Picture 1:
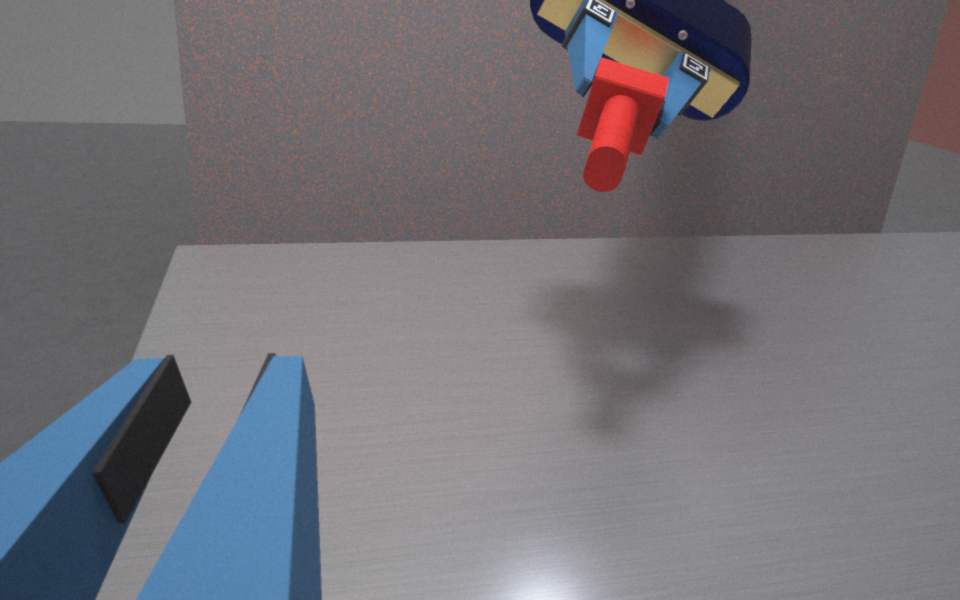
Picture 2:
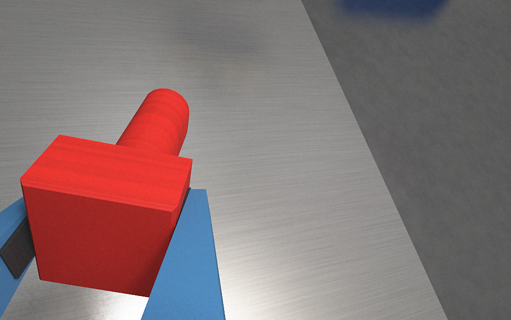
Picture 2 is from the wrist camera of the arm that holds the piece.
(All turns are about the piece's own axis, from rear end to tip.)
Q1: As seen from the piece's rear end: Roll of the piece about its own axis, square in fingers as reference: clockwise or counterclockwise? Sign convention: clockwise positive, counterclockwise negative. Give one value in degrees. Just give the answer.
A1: +14.4
